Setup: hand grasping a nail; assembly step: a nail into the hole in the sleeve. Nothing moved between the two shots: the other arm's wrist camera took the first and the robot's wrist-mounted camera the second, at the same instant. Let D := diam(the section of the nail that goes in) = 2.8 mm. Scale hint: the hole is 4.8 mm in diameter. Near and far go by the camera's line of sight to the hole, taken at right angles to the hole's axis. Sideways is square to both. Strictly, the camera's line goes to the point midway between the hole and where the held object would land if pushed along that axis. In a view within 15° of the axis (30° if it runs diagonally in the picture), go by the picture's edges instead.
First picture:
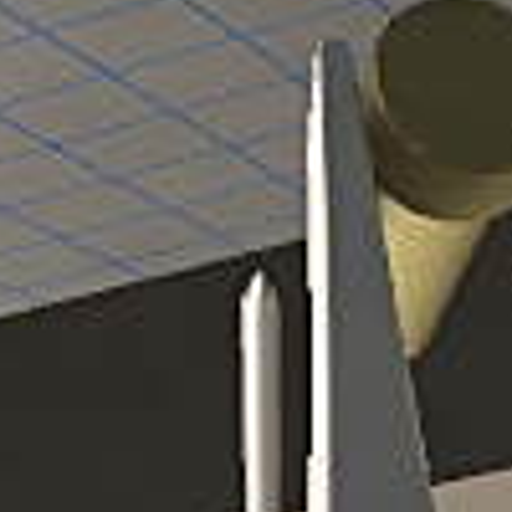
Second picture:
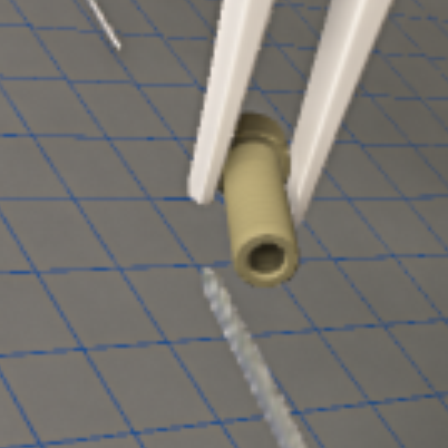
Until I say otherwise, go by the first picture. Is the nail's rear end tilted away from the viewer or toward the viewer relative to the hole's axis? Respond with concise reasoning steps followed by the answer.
Tip at (259, 273)
30 mm back along its center line: (262, 472)
If it were straight, that would be at (210, 425)
The difference has a component of 25.3 px toward the viewer
At about 12.02 px/mm, that's 25.3 / 12.02 = 2.1 mm
Its rear end leans asin(2.1 / 30) = 4° that way, so its tip points away from the viewer
So: toward
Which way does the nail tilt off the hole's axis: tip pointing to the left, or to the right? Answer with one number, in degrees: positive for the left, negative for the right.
10
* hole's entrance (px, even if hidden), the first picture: (374, 305)
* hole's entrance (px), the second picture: (266, 260)
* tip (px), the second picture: (204, 268)
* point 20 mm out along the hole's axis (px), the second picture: (280, 345)
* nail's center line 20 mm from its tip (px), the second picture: (241, 341)
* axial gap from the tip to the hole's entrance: 1.6 mm
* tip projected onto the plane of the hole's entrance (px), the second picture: (203, 262)
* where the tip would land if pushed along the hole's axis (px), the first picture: (262, 264)
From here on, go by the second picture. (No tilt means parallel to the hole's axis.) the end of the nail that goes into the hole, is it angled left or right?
left
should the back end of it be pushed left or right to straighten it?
left
